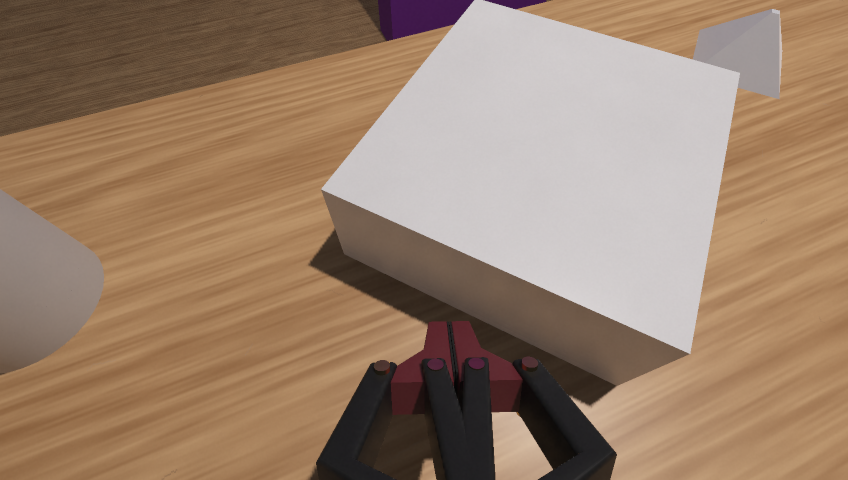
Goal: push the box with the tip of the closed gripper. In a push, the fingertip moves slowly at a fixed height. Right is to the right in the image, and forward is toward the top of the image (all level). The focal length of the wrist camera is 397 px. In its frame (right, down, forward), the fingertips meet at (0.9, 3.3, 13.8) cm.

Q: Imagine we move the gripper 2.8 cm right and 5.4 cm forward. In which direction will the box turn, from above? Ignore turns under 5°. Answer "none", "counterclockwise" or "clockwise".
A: none

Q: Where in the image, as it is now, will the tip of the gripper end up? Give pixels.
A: (512, 207)

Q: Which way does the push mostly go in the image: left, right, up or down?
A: up

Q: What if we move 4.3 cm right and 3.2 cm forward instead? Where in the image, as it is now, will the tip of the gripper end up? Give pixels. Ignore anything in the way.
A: (557, 254)

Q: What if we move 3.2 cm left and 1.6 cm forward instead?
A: (360, 293)
